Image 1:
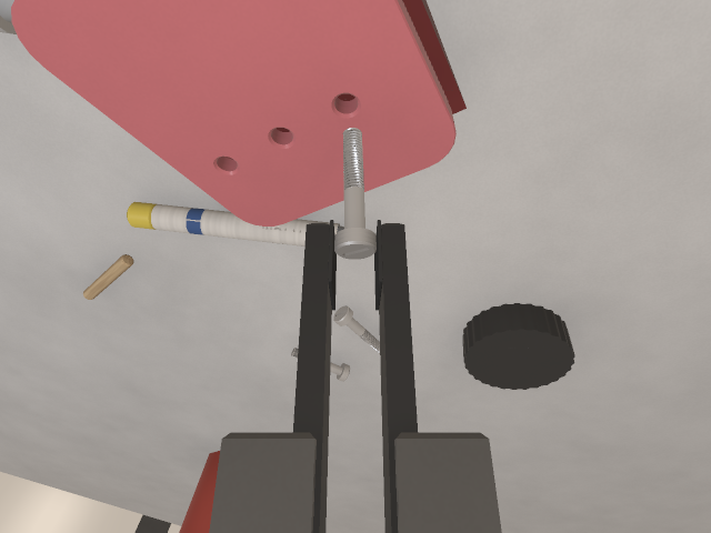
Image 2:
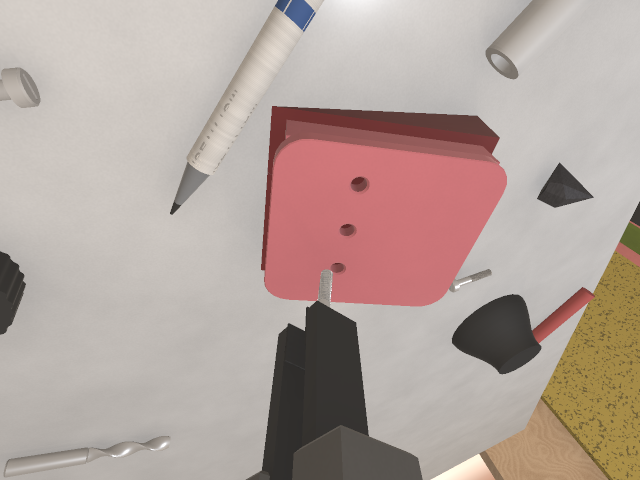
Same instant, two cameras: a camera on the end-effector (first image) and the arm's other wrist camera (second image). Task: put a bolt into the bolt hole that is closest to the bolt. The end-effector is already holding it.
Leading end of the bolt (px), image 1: (352, 133)
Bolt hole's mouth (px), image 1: (346, 105)
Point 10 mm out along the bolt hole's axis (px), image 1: (345, 132)
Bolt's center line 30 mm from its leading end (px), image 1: (355, 240)
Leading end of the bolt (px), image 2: (326, 273)
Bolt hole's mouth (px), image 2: (337, 269)
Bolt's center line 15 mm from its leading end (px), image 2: (324, 299)
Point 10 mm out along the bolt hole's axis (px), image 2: (340, 286)
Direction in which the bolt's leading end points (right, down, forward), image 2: [0.09, -0.55, 0.83]
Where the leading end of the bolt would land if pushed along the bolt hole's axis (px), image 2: (326, 266)
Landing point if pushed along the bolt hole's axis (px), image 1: (352, 122)

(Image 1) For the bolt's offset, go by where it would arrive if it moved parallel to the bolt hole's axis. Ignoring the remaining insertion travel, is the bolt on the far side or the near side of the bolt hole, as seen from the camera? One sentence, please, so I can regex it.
It is on the far side.

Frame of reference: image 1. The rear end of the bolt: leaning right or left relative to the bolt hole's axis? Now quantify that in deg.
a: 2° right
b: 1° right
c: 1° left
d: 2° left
a

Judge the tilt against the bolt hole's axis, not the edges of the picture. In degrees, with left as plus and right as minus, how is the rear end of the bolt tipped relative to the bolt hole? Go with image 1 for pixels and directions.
-2°

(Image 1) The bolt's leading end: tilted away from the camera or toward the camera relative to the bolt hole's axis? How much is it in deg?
Toward, 10°

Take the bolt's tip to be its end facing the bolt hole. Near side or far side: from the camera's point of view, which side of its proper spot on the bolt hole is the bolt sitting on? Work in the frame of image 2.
Near side
